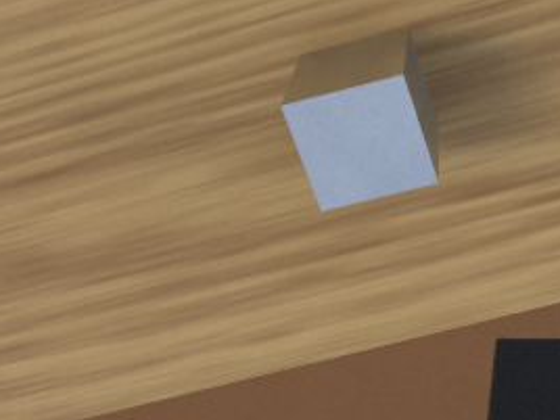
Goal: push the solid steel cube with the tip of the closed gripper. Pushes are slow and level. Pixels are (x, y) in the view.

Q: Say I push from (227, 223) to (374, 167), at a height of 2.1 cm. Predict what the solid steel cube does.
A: It slides, and turns counterclockwise by about 50° (seen from above).
